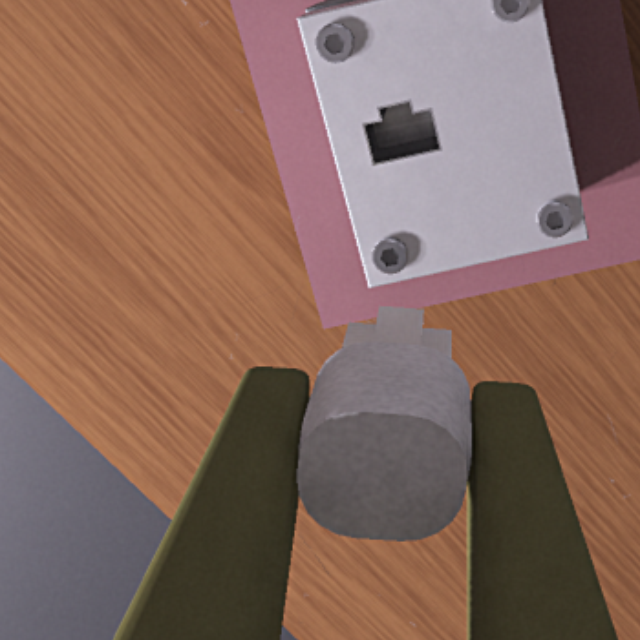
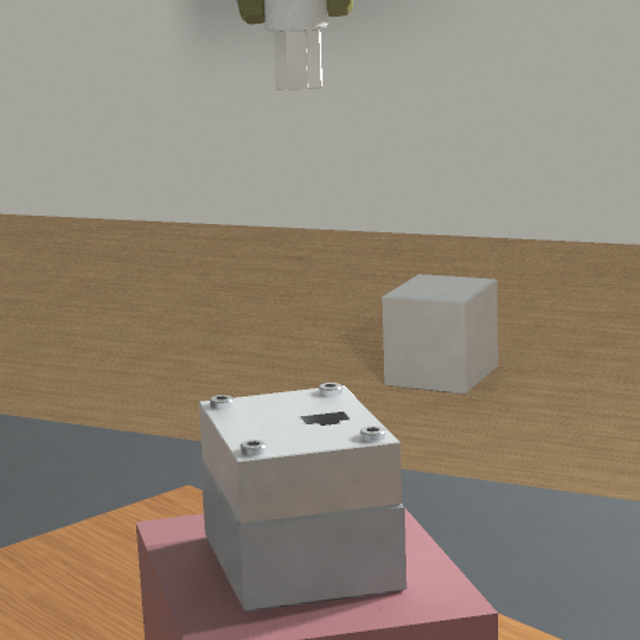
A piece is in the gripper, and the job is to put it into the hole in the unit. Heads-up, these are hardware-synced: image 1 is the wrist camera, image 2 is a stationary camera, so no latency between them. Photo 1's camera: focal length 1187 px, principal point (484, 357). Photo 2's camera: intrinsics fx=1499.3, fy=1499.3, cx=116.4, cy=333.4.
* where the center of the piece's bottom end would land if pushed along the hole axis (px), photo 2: (312, 406)
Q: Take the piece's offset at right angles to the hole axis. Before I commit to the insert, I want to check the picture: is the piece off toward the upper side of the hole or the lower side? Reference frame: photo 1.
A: It's off toward the lower side in the picture.
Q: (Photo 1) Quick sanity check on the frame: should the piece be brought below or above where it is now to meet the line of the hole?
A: Above
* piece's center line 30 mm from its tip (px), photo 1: (384, 464)
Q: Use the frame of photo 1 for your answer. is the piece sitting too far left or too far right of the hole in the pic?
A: too far right
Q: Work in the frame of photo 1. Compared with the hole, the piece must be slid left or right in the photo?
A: Left
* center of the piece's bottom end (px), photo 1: (398, 352)
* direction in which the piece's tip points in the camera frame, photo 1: [-0.02, -0.34, 0.94]
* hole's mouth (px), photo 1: (402, 136)
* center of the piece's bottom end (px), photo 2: (299, 87)
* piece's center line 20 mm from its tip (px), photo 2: (295, 8)
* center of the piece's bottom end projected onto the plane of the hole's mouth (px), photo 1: (419, 194)
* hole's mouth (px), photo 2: (325, 418)
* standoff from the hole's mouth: 86 mm
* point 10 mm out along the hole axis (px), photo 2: (323, 382)
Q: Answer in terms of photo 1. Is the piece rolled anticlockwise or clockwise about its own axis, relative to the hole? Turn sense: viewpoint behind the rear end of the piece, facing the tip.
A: clockwise
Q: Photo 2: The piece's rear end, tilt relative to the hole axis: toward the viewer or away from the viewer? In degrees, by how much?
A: 0 degrees
